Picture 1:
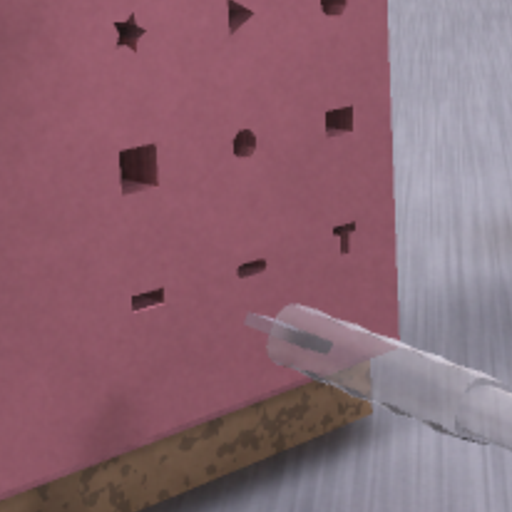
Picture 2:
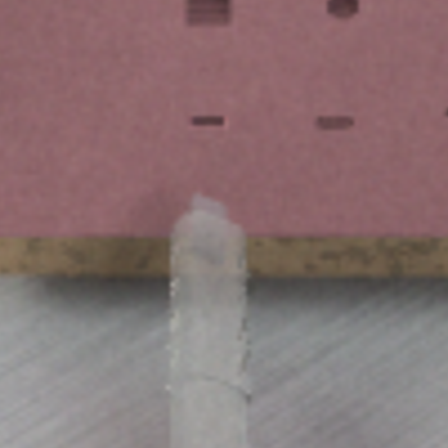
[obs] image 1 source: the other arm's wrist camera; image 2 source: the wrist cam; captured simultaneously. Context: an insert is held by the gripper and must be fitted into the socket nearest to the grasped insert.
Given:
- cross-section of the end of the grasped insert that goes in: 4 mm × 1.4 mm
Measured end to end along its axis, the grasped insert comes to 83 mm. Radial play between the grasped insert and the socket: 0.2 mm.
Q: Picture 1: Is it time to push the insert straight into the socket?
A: Not yet. Swing the insert's rear end 3° toward the top of the picture, pivoting on its leading end. Turn it 26° counterclockwise, as seen from its rear end. Shift the insert 1.4 mm toward the bottom of the picture and 0.9 mm to the far side. Then guide it straight in.
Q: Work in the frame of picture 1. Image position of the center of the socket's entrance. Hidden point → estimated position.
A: (148, 300)
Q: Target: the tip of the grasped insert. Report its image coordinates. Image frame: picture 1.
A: (258, 321)
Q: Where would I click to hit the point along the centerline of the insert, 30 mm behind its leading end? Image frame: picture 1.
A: (467, 404)
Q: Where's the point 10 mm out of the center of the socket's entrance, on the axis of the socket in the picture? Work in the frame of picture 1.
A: (203, 317)
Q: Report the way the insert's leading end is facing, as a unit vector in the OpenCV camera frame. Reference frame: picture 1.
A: [-0.72, -0.19, 0.67]
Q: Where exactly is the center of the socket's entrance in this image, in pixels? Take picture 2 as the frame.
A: (207, 122)
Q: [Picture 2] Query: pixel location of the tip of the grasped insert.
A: (207, 203)
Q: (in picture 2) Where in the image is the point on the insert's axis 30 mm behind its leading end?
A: (209, 385)
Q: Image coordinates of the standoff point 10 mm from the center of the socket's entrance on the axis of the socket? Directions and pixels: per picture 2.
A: (208, 168)
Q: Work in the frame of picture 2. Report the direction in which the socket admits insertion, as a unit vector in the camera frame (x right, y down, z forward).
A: [0.00, -0.74, 0.67]
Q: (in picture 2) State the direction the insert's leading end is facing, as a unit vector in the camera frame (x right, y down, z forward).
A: [0.00, -0.78, 0.62]
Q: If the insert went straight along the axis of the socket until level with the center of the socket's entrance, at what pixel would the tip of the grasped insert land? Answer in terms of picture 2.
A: (206, 110)
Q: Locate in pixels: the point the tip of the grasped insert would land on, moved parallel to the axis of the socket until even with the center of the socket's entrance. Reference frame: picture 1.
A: (146, 286)
